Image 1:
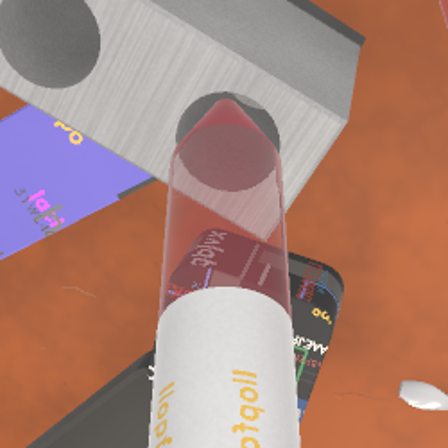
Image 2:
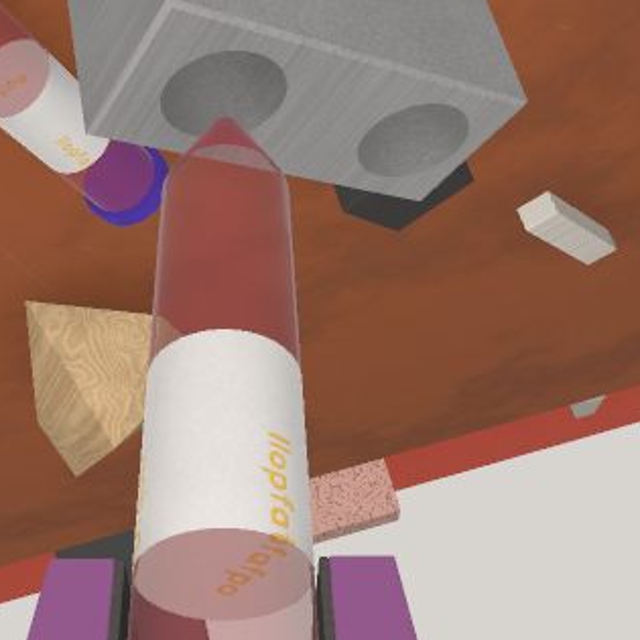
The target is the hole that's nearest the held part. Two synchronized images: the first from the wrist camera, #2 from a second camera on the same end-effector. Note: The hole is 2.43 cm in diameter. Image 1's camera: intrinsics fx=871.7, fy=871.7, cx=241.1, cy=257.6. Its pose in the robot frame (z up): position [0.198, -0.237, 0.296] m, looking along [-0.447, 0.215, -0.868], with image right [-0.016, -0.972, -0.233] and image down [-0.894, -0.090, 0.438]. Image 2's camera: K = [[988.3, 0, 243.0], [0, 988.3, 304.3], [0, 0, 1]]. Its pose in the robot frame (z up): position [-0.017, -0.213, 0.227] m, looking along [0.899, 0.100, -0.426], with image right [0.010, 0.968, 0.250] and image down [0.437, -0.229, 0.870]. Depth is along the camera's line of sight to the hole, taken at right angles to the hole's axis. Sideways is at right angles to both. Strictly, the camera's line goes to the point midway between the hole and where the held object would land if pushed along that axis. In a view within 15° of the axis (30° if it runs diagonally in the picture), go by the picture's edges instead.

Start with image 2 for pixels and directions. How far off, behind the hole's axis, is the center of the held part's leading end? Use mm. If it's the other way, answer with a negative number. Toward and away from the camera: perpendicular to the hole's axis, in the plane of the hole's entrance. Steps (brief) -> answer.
Image 2: tip at (225, 129), hole at (224, 96)
Image 1: tip at (226, 109), hole at (227, 143)
Let g be the gap along the axis, d the offset away from image 2's camera, and s the offset to the right in image 2
s ≈ -1.0 mm
In image 2 it looks 6.2 mm out along the axis: 0.77 g + 0.64 d = 6.2
In image 1 it looks -6.6 mm out along the axis: 0.41 g - 0.78 d + 0.48 s = -6.6
Solving: g = 1.1 mm, d = 8.4 mm
=> 8.4
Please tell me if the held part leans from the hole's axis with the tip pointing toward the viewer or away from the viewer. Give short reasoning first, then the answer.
If it were straight, the held part would be seen about 52° from end-on
It's seen about 35° from end-on
Its tail end leans 52 - 35 = 17° toward the viewer, so its tip points away from the viewer
=> away
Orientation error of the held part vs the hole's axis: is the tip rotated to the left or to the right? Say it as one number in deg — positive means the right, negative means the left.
7
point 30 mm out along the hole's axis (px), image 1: (201, 198)
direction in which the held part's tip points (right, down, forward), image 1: [-0.01, -0.71, 0.70]
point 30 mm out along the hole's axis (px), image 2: (253, 228)
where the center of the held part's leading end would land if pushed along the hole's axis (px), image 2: (225, 125)
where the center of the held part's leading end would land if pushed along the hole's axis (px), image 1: (227, 107)
